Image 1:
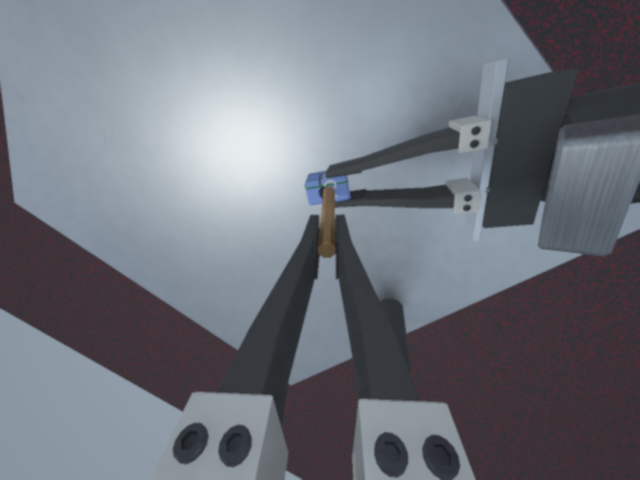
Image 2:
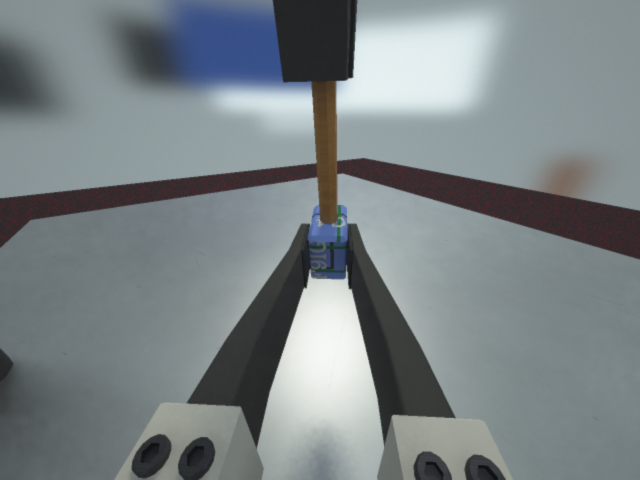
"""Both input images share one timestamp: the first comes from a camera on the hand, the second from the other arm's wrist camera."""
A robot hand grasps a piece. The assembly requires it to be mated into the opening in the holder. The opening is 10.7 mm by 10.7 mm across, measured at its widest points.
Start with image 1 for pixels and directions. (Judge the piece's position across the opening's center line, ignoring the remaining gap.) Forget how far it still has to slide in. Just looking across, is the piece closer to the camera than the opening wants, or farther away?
closer

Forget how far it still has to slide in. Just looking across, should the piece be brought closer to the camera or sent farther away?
farther away

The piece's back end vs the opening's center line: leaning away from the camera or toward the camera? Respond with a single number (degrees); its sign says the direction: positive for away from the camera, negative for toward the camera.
0.6

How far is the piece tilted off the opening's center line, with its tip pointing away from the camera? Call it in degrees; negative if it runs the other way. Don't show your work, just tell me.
-0.6

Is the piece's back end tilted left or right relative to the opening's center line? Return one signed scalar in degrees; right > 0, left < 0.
0.1

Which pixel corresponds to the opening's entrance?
(324, 192)

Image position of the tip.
(329, 191)

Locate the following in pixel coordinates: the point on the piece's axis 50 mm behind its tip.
(328, 218)

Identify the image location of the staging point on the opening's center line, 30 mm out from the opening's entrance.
(323, 206)

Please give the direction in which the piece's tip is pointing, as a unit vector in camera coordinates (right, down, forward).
[0.05, -0.53, 0.84]

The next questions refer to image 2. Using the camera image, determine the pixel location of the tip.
(328, 220)

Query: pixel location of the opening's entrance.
(328, 216)

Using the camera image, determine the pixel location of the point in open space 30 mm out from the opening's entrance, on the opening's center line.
(327, 165)

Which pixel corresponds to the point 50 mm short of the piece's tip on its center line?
(325, 122)

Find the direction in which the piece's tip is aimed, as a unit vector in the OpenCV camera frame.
[0.05, 0.79, 0.61]

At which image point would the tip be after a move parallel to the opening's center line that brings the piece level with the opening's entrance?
(328, 220)

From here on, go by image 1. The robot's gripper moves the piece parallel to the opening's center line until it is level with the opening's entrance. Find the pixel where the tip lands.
(329, 191)
